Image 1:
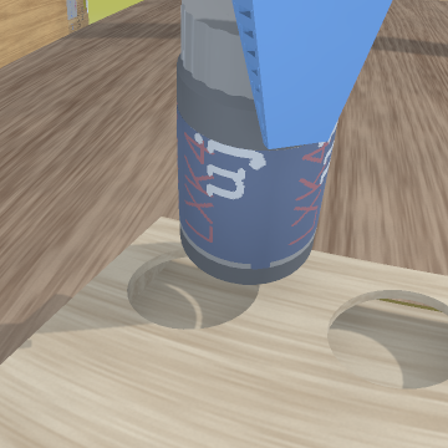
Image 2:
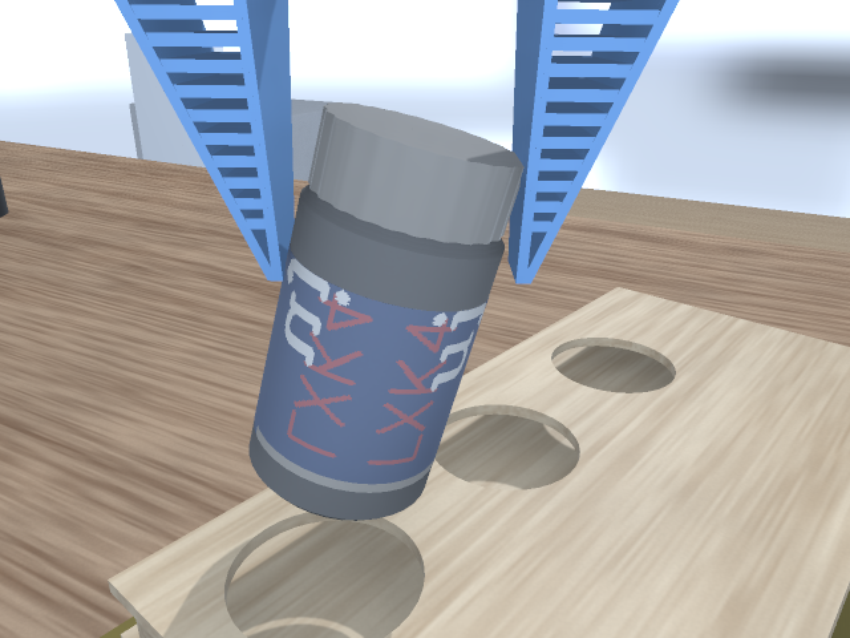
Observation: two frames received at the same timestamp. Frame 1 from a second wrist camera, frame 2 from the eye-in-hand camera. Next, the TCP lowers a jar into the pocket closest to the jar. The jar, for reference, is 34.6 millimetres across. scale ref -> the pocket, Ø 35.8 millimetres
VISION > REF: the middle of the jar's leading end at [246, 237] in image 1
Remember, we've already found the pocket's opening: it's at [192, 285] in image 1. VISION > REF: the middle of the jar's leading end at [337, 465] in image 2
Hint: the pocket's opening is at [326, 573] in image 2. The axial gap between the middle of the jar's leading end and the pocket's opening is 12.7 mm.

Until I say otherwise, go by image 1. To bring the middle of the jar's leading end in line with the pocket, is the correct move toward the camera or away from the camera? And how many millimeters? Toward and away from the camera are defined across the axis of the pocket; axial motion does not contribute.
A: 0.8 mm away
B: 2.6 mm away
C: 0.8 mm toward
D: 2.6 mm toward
D

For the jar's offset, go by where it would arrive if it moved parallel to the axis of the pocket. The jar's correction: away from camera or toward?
Toward the camera.

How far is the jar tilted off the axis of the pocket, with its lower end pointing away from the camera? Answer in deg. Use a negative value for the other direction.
14

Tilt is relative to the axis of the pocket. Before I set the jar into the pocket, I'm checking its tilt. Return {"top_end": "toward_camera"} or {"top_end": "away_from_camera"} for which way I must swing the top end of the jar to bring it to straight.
{"top_end": "away_from_camera"}

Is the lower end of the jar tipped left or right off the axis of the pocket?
left
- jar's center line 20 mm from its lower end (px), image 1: [251, 180]
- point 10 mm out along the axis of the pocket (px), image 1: [190, 254]
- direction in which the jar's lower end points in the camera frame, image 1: [-0.10, 0.79, 0.60]
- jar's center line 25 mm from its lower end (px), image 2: [367, 354]
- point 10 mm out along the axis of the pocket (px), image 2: [323, 529]
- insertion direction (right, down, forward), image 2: [-0.01, 0.92, 0.40]
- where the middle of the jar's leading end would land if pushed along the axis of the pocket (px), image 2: [340, 517]
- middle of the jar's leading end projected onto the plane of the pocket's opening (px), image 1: [247, 276]

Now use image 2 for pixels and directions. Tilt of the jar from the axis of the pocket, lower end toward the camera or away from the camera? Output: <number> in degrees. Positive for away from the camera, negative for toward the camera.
2
